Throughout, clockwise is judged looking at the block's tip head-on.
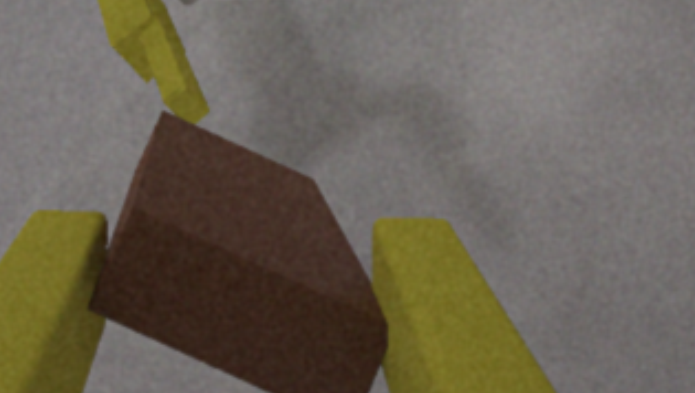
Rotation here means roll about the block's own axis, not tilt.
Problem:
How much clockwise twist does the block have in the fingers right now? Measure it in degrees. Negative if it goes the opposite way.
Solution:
-23.4
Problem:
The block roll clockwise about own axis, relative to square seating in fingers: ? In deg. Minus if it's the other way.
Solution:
-23.4
